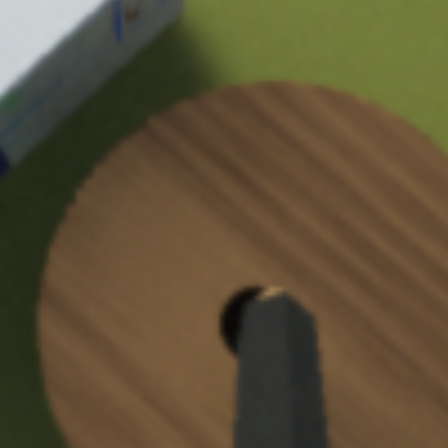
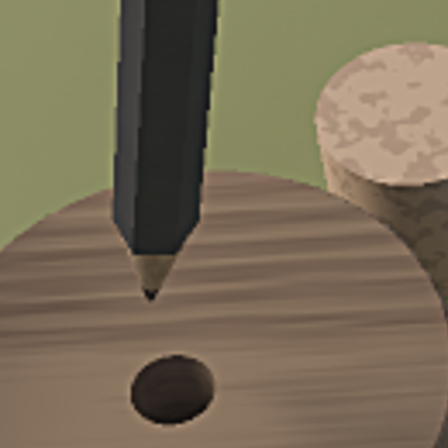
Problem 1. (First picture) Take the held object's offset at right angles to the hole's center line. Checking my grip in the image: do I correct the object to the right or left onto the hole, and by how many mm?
Left, 1.6 mm
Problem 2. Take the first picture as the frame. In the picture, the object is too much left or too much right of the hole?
Too much right
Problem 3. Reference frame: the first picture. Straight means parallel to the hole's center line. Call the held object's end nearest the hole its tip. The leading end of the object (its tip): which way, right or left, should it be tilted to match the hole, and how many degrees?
Left, 3°
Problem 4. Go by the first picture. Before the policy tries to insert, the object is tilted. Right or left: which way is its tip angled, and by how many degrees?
Right, 3 degrees
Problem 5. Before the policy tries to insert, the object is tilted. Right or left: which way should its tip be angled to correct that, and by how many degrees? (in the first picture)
Left, 3 degrees
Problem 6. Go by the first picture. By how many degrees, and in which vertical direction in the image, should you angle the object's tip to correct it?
17° down
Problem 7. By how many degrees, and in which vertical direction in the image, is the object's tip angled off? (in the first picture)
17° up
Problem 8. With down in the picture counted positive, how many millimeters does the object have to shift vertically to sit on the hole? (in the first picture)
4.3 mm
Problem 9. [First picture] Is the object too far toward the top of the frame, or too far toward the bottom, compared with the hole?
Too far toward the top
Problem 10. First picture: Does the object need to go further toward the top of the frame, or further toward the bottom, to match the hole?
Further toward the bottom
